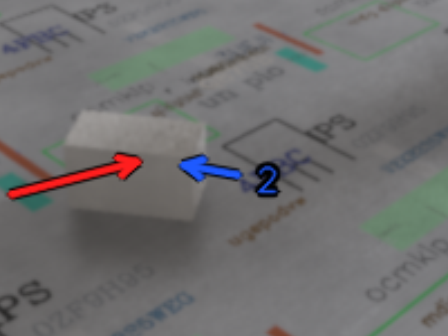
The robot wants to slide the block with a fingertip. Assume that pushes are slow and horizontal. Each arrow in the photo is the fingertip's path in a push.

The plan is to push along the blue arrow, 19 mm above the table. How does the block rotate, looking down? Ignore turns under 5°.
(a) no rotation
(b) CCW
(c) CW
a
